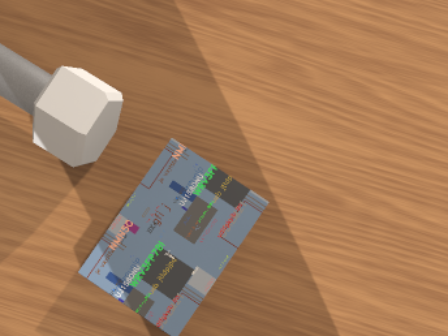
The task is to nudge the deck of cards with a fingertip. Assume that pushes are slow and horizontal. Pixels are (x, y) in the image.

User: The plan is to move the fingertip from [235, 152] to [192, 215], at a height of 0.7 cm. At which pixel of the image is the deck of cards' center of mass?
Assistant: [173, 240]

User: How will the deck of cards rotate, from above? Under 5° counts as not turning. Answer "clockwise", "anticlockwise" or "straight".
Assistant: straight
